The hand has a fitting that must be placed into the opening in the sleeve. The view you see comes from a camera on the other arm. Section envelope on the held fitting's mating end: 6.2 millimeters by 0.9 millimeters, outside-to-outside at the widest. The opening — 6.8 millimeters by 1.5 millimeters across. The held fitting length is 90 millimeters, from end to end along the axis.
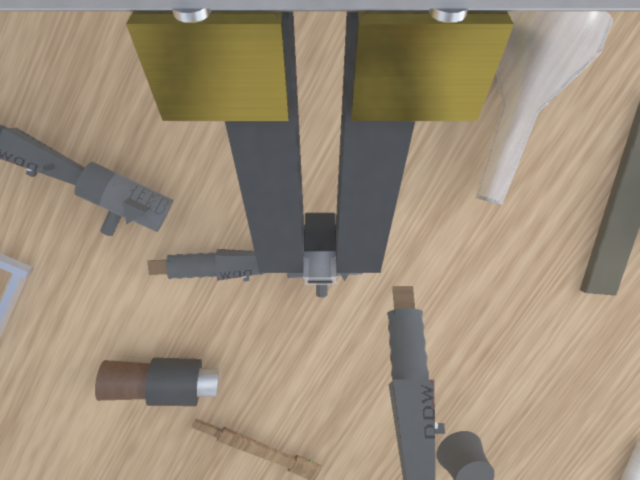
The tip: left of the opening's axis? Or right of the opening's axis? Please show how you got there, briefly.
Tip at (402, 286), opening at (319, 282)
Gap along the axis ≈ 0.2 mm
Pushed straight in, it lands at (402, 285)
Its miss has a component of 82.3 px right
Scale that way ≈ 3.32 px/mm
Offset = 82.3 / 3.32 = 24.8 mm
So: right
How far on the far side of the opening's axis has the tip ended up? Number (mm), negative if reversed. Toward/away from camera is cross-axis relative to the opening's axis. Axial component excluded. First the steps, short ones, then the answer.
Tip at (402, 286), opening at (319, 282)
Gap along the axis ≈ 0.2 mm
Pushed straight in, it lands at (402, 285)
Its miss has a component of 7.5 px away from the camera
Scale that way ≈ 1.42 px/mm
Offset = 7.5 / 1.42 = 5.3 mm
So: 5.3
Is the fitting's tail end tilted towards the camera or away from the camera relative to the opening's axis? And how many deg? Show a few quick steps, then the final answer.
If it were straight, the fitting would be seen about 65° from end-on
It's seen about 71° from end-on
Its tail end leans 71 - 65 = 6° away from the camera, so its tip points towards the camera
So: away, 6°
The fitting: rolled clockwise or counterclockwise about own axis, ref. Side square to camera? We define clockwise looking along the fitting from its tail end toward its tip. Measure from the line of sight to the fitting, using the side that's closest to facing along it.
clockwise
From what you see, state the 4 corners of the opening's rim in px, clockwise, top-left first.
(308, 280), (331, 280), (331, 283), (308, 283)
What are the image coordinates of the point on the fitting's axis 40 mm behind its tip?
(414, 429)
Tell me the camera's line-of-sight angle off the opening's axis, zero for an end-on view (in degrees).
64°
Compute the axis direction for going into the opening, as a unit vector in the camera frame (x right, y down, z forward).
[0.00, -0.86, 0.52]
